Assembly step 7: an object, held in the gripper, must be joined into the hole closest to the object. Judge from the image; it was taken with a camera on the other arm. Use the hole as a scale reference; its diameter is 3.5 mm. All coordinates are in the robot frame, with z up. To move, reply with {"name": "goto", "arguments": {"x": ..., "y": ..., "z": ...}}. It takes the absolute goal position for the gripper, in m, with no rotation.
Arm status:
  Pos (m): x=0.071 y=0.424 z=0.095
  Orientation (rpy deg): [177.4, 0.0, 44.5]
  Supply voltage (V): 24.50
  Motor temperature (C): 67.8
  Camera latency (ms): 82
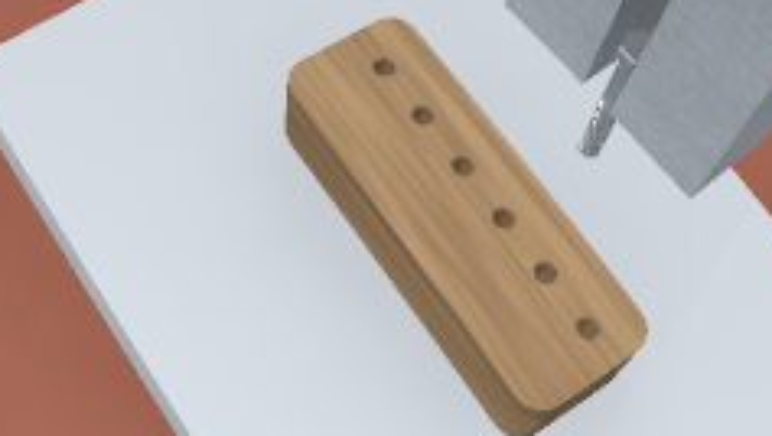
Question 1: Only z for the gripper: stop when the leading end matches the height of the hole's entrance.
{"name": "goto", "arguments": {"x": 0.071, "y": 0.424, "z": 0.054}}
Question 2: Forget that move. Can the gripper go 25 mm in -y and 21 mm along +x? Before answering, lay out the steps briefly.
Now at x=0.071 y=0.424 z=0.095
Move by x=0.021 y=-0.025 z=0.000
x: 0.071 + 0.021 = 0.092
y: 0.424 - 0.025 = 0.399
z: 0.095 + 0.000 = 0.095
So: {"name": "goto", "arguments": {"x": 0.092, "y": 0.399, "z": 0.095}}
